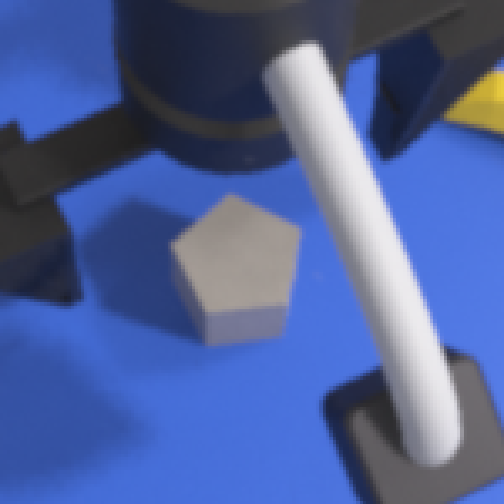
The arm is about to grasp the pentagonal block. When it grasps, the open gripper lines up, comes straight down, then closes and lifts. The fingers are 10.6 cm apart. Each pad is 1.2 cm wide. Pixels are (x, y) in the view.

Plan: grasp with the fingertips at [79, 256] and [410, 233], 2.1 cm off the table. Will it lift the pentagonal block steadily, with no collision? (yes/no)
yes
